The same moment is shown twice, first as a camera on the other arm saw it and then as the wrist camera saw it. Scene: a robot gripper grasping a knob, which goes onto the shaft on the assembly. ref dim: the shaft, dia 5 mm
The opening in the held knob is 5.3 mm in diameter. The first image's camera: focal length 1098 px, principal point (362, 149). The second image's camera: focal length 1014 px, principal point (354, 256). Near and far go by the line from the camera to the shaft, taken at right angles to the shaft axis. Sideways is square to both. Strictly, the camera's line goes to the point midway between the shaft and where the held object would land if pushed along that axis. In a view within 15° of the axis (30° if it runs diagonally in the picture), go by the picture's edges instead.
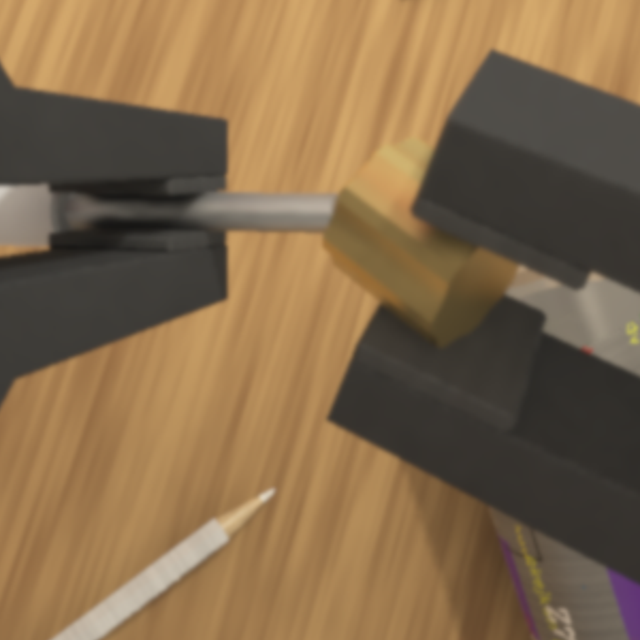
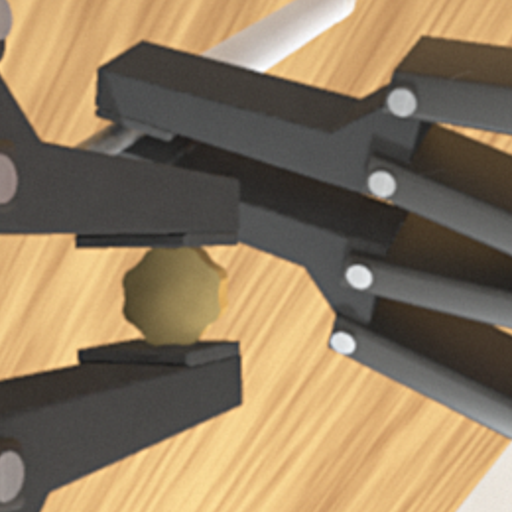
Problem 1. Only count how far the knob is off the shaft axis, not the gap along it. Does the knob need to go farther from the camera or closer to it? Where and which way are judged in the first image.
Farther from the camera, by 31.4 mm.

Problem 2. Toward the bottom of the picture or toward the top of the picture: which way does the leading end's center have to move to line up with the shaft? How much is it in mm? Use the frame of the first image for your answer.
1.5 mm down

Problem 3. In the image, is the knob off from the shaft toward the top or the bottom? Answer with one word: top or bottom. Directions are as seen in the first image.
top

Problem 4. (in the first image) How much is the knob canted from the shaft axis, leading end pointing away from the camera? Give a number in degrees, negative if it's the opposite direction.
15

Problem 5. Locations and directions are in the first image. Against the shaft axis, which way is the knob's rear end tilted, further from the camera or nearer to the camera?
nearer

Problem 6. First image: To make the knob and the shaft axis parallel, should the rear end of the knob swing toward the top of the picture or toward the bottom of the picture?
up

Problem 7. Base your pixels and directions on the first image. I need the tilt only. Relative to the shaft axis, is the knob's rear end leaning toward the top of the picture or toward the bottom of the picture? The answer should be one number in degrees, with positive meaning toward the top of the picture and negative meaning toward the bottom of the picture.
-32

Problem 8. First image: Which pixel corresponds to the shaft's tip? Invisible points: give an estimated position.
(336, 213)

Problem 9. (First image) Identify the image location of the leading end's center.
(374, 200)

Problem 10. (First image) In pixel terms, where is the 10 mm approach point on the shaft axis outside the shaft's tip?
(414, 214)

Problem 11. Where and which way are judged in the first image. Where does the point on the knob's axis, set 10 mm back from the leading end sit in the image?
(455, 260)

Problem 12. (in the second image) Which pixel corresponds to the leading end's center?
(183, 291)

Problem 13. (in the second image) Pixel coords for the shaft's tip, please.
(61, 171)

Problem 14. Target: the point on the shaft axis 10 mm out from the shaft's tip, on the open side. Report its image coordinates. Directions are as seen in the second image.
(24, 194)

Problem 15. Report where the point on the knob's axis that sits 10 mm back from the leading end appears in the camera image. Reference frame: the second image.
(174, 294)

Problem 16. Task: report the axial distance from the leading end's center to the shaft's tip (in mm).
13.5

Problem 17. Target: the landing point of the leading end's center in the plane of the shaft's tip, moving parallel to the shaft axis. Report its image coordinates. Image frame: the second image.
(224, 252)

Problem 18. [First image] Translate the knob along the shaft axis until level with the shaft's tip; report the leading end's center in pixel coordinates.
(240, 198)
